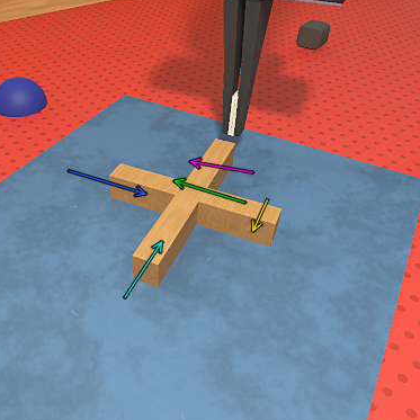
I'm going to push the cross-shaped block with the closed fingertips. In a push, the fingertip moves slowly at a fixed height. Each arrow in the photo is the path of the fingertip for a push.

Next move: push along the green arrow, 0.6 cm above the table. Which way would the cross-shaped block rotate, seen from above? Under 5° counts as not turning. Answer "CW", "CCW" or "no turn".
CCW
